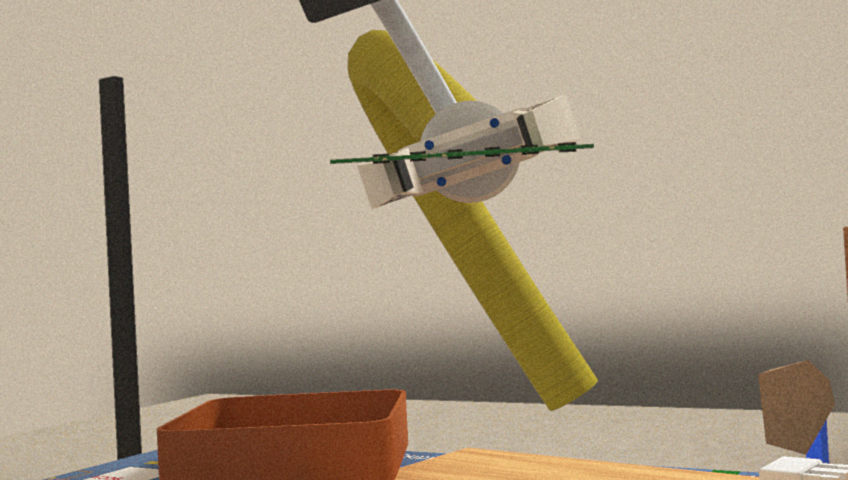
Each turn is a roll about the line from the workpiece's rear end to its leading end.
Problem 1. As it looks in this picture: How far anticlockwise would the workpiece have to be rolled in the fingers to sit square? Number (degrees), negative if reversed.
15
